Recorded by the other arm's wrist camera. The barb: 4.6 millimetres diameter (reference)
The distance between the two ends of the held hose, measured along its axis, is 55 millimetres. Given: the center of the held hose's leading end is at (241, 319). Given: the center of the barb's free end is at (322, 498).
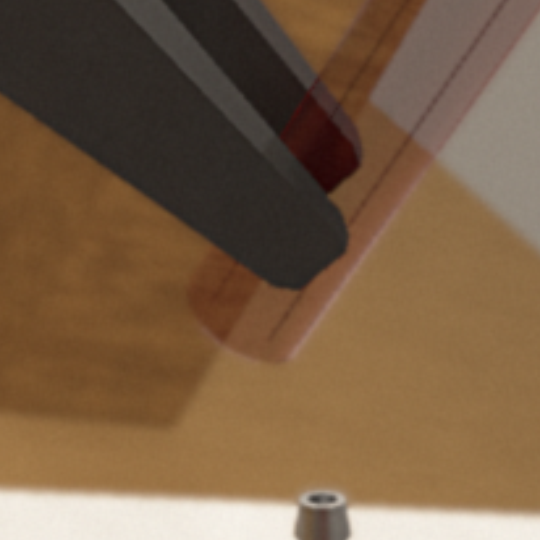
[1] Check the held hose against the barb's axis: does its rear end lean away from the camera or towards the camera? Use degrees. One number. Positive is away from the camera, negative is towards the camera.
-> -22

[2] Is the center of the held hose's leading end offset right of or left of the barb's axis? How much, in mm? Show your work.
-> Leading end at (241, 319), barb at (322, 498)
Gap along the axis ≈ 13.4 mm
Pushed straight on, it lands at (245, 495)
Its miss has a component of 76.8 px left
Scale that way ≈ 13.37 px/mm
Offset = 76.8 / 13.37 = 5.7 mm
Answer: 5.7 mm left

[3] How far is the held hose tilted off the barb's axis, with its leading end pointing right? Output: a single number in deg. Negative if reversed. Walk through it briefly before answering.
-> Leading end at (241, 319)
20 mm back along its center line: (390, 97)
If it were straight, that would be at (234, 20)
The difference has a component of 153.8 px right
At about 15.49 px/mm, that's 153.8 / 15.49 = 9.9 mm
Its rear end leans asin(9.9 / 20) = 30° that way, so its leading end points left
Answer: -30

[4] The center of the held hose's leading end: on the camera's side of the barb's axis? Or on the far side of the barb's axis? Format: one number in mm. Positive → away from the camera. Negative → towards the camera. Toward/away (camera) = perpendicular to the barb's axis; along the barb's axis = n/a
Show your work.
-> Leading end at (241, 319), barb at (322, 498)
Gap along the axis ≈ 13.4 mm
Pushed straight on, it lands at (245, 495)
Its miss has a component of 3.7 px away from the camera
Scale that way ≈ 4.9 px/mm
Offset = 3.7 / 4.9 = 0.8 mm
Answer: 0.8
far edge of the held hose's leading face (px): (253, 286)
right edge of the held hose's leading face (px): (296, 344)
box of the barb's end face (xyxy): [298, 490, 346, 507]
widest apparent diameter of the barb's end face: 48 px
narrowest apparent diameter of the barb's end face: 18 px
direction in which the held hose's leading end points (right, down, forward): [-0.50, 0.57, 0.65]
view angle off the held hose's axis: 57°
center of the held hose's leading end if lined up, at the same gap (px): (322, 321)
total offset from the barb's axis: 5.8 mm
